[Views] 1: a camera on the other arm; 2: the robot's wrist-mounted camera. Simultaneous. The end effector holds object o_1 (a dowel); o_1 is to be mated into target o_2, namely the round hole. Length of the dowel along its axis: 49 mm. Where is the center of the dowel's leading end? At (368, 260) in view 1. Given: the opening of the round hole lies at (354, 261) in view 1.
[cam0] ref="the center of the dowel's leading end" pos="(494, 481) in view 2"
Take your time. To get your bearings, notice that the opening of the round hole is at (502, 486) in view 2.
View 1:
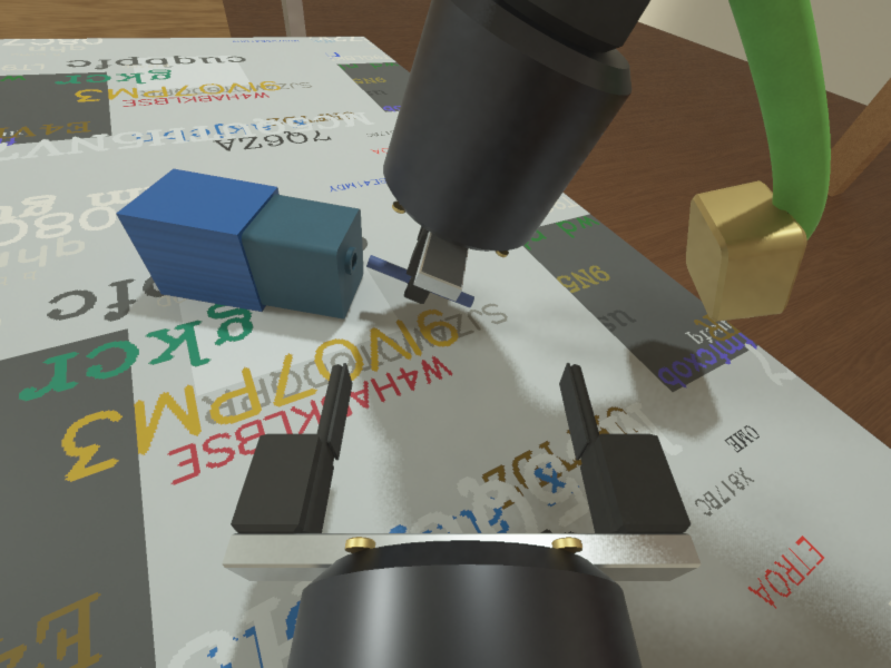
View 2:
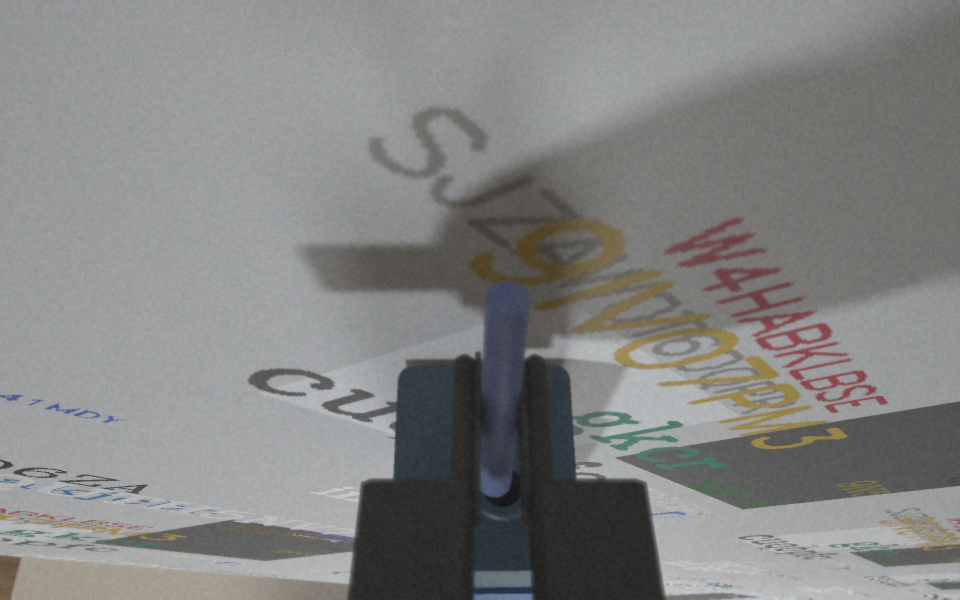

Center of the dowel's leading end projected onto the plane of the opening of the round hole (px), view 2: (494, 488)
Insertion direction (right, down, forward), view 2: [0.00, 0.43, 0.90]
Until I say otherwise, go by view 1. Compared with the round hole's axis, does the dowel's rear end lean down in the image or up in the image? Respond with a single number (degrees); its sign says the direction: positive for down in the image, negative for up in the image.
12
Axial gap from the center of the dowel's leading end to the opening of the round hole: 5.9 mm
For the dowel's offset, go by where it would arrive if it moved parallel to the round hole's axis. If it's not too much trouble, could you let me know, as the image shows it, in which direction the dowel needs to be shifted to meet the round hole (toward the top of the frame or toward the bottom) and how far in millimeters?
Toward the bottom of the frame, 1.4 mm
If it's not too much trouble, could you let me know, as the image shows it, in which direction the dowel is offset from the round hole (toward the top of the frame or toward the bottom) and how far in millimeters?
Toward the top of the frame, 1.4 mm
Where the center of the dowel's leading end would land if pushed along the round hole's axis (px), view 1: (355, 258)
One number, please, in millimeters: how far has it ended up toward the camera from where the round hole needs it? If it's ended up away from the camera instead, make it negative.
-0.9 mm
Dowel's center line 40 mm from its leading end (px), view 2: (504, 344)
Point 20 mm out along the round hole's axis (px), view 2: (506, 460)
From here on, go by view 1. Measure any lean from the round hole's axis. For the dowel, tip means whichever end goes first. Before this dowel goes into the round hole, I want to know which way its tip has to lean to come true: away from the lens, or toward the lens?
Away from the lens
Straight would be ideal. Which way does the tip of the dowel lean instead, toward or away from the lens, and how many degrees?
Toward the lens, 9°
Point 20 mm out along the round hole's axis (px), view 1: (399, 269)
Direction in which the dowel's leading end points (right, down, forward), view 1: [-0.92, -0.35, -0.17]
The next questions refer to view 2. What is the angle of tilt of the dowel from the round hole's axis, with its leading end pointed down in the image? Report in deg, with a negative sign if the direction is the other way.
15
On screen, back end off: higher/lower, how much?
Higher, 15°
